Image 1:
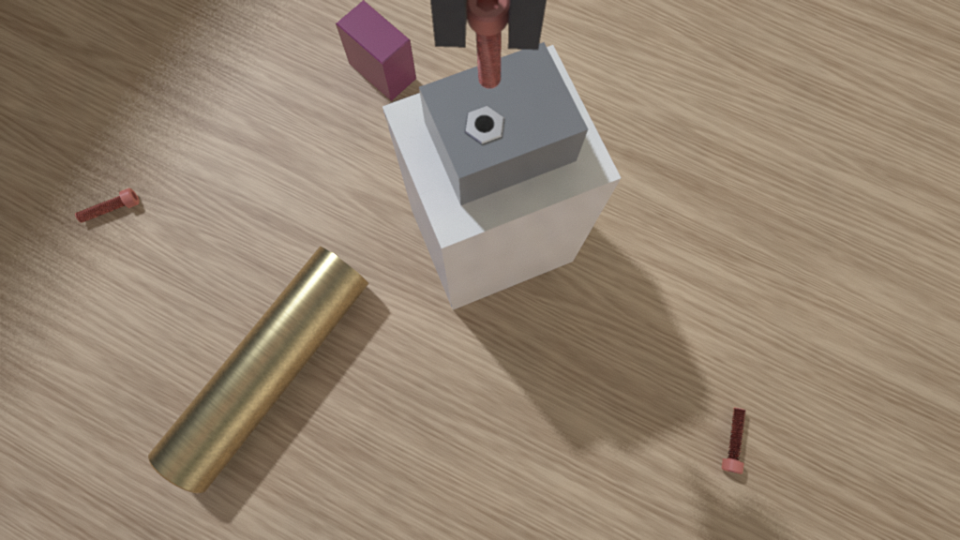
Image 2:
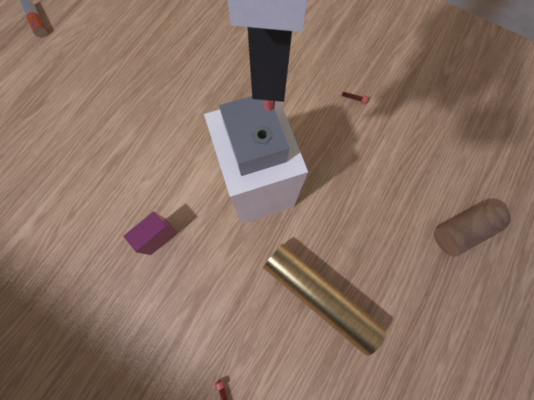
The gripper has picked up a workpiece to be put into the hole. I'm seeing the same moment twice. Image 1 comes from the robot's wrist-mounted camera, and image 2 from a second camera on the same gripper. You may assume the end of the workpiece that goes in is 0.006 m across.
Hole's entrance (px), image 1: (484, 123)
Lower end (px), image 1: (489, 79)
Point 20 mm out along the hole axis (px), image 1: (485, 88)
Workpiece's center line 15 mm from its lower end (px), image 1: (488, 43)
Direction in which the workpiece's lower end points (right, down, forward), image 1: [0.03, 0.25, 0.97]
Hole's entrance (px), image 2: (262, 134)
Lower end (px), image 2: (269, 106)
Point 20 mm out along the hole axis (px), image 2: (262, 117)
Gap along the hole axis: 31 mm
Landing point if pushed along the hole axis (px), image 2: (268, 133)
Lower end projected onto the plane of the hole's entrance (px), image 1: (487, 135)
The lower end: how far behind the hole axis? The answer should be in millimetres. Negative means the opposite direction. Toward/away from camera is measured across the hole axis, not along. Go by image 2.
1
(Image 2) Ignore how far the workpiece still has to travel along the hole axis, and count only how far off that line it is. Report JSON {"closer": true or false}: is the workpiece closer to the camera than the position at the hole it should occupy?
{"closer": false}
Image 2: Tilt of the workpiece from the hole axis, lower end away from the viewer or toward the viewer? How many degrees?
2 degrees away
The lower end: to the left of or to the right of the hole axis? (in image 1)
Right
